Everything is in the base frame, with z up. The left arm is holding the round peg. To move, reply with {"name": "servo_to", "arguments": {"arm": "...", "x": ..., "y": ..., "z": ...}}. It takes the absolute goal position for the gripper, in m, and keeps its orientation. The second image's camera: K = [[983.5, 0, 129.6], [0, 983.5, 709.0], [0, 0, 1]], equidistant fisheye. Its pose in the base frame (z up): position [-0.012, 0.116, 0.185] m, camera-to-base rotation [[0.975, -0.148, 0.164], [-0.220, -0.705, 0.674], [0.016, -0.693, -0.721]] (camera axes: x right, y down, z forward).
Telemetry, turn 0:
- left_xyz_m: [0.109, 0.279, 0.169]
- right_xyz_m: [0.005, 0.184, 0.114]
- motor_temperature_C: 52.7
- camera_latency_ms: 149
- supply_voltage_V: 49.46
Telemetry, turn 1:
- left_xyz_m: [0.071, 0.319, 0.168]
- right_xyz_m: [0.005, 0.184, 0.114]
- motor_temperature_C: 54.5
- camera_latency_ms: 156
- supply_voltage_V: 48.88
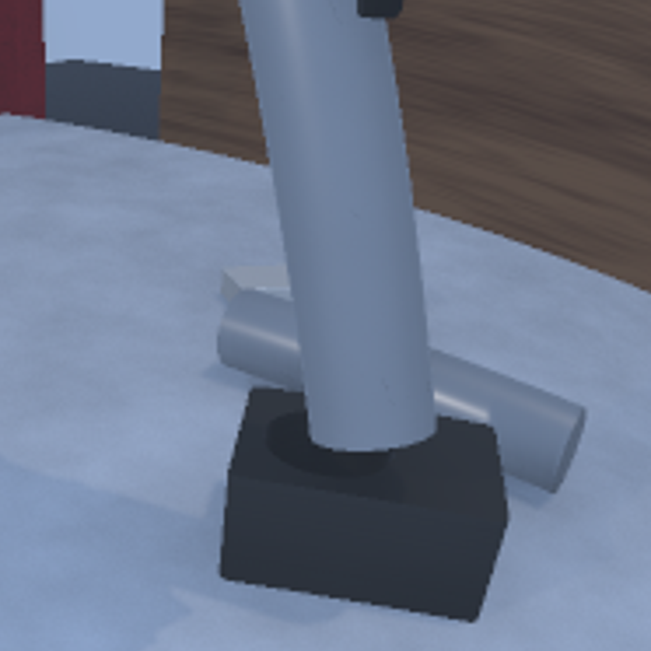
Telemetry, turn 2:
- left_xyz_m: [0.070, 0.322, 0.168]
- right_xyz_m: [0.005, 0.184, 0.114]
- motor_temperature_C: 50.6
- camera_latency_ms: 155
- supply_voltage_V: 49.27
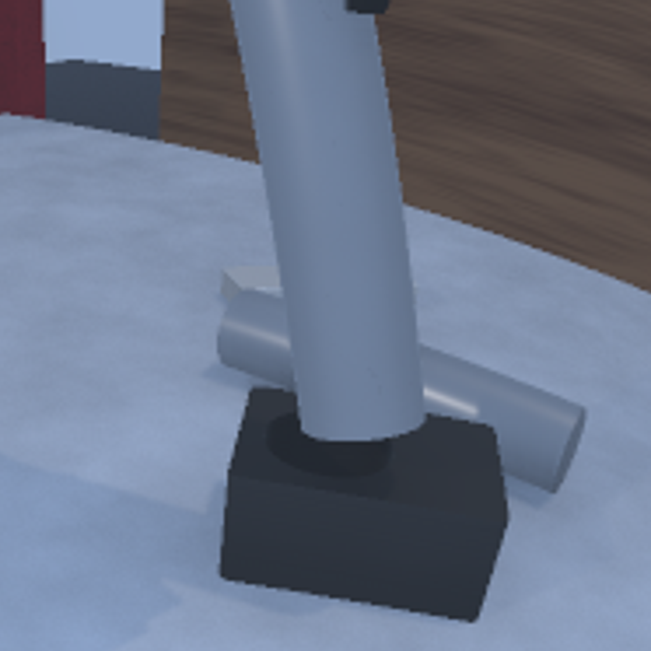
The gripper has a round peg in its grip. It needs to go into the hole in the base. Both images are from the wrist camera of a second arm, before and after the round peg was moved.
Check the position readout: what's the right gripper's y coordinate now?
0.184
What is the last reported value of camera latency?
155 ms
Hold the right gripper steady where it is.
{"name": "servo_to", "arguments": {"arm": "right", "x": 0.005, "y": 0.184, "z": 0.114}}
